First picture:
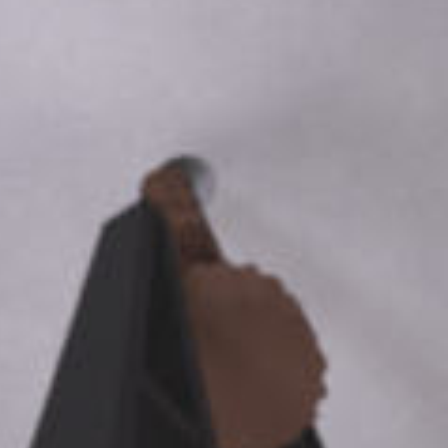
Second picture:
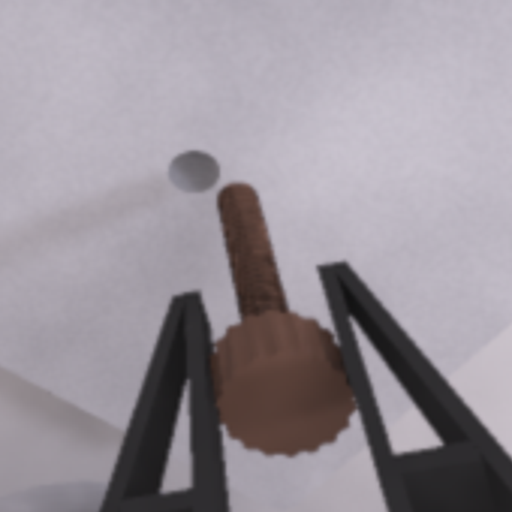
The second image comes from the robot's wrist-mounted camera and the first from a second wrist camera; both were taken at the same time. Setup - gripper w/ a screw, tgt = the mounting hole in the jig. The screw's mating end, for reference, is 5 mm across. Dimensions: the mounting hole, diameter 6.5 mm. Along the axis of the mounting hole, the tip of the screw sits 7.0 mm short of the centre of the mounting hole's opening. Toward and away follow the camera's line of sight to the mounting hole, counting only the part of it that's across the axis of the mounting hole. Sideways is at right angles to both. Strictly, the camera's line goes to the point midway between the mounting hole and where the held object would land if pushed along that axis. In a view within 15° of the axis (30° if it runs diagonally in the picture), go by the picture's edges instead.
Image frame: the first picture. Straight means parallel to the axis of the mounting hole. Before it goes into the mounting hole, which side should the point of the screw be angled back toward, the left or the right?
It should be angled back toward the left.
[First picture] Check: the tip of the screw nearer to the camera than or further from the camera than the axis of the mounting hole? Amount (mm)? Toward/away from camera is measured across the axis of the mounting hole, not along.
nearer, 4 mm
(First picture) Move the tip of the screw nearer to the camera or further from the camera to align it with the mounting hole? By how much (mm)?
further, 4 mm
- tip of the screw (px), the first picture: (165, 190)
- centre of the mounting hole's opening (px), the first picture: (184, 186)
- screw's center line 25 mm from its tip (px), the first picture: (233, 361)
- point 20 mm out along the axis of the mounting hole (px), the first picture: (246, 302)
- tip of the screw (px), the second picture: (237, 198)
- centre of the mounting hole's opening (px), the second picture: (194, 172)
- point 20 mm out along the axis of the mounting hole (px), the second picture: (211, 302)
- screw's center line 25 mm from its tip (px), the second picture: (281, 386)
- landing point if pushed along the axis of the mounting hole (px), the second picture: (229, 158)
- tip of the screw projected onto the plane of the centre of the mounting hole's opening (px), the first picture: (148, 157)
